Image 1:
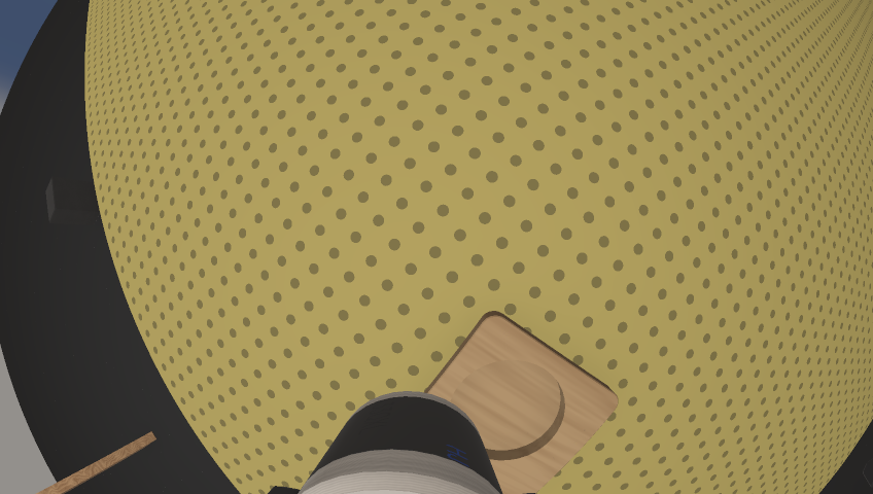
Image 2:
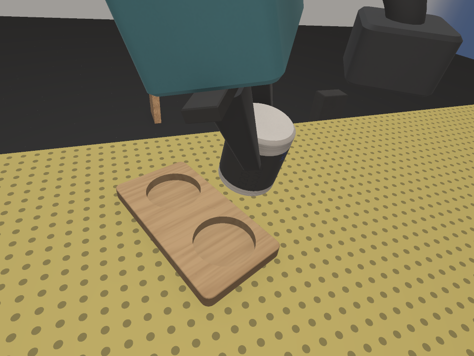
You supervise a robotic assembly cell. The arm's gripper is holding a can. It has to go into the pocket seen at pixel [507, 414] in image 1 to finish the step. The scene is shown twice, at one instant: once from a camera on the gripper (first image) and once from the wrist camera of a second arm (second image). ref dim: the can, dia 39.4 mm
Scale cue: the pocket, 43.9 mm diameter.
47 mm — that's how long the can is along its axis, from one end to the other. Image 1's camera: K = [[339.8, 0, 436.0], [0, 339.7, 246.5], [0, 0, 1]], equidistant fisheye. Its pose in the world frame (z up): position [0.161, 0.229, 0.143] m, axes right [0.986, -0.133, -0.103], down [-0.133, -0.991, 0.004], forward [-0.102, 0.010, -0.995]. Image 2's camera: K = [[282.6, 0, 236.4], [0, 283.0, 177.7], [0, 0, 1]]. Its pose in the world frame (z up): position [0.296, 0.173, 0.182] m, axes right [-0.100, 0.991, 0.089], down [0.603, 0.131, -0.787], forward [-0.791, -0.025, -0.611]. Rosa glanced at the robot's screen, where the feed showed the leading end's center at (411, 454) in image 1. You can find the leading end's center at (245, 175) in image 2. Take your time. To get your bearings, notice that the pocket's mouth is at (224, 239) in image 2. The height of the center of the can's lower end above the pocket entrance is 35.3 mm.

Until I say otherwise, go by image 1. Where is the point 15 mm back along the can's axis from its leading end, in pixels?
(407, 480)
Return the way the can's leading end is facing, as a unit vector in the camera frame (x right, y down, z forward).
[-0.02, 0.15, 0.99]
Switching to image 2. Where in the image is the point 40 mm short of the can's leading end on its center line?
(261, 130)
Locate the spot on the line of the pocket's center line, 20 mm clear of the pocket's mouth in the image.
(226, 219)
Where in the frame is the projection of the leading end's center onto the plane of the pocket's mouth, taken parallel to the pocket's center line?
(240, 211)
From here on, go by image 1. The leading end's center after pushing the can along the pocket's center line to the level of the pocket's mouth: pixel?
(427, 401)
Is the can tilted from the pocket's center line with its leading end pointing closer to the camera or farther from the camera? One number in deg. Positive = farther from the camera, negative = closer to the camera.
8.9
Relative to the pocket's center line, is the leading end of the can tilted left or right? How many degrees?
left, 7.0°
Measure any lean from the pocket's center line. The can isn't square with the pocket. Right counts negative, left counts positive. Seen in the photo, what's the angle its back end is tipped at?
-7.0°
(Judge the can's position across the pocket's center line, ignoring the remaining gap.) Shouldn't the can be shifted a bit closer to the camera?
No
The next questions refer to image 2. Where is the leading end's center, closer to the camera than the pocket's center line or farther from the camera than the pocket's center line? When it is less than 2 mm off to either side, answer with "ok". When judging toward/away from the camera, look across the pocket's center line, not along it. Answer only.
farther
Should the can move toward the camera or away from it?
toward
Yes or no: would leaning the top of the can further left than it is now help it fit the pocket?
yes
